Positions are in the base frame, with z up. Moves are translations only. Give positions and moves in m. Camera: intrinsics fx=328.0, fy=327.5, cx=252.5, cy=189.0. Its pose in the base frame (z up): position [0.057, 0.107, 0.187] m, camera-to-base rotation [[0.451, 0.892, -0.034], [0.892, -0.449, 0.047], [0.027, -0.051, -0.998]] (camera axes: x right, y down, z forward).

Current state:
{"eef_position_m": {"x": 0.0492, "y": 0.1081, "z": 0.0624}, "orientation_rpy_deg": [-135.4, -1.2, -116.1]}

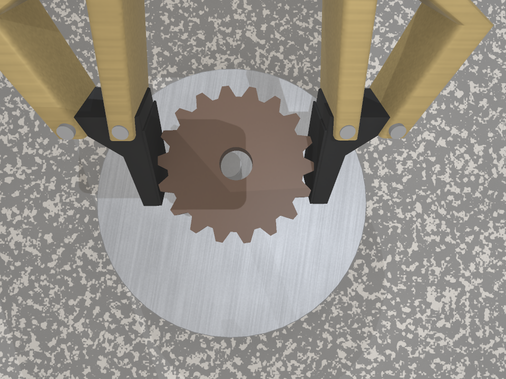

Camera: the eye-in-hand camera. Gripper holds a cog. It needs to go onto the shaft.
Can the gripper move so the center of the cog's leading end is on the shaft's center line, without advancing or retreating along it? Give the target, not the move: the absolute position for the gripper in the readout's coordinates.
{"x": 0.0469, "y": 0.1058, "z": 0.0624}

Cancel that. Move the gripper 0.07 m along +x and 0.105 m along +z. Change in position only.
{"x": 0.0700, "y": 0.0000, "z": 0.1050}
